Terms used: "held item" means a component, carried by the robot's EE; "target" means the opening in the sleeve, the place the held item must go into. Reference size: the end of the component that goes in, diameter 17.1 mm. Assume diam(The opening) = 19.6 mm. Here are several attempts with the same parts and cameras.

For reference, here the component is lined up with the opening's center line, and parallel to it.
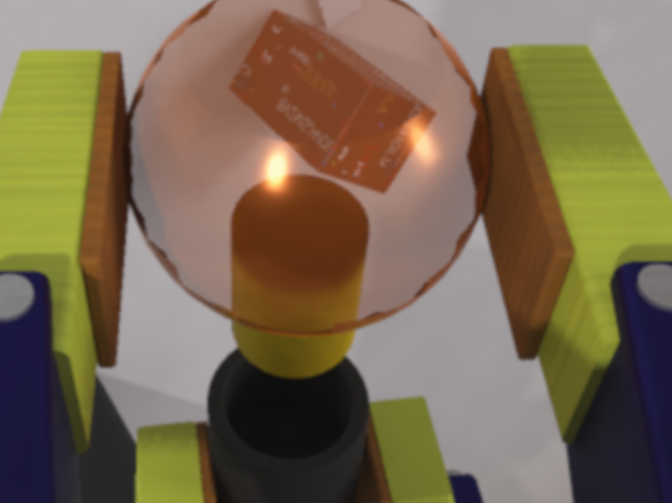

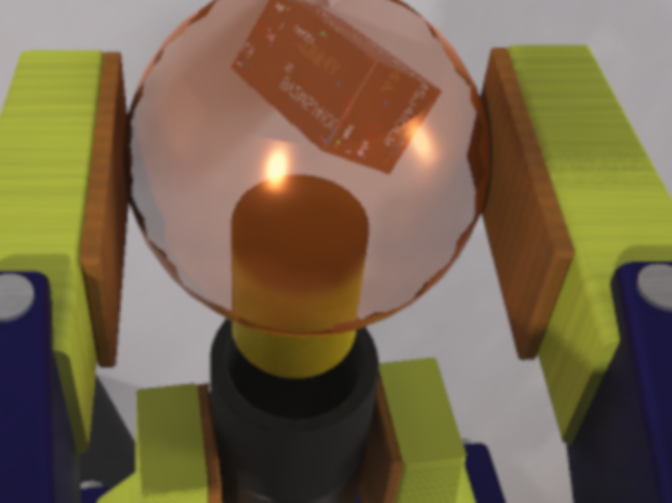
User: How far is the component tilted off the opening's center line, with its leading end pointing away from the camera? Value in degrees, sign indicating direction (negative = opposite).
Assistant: 0
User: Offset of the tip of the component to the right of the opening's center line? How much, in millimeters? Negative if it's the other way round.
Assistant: -0.4
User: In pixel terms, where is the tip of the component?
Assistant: (293, 327)

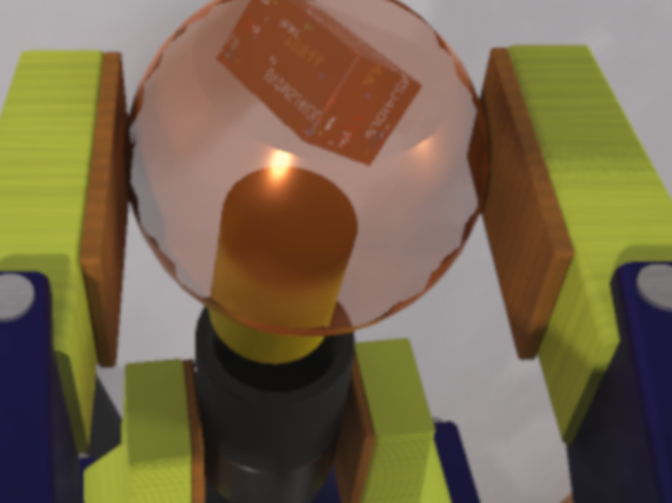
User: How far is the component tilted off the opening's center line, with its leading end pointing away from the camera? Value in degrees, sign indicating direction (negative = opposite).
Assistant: 3
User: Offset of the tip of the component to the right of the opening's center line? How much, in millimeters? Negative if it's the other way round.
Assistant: -1.2
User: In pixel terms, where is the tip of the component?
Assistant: (269, 311)
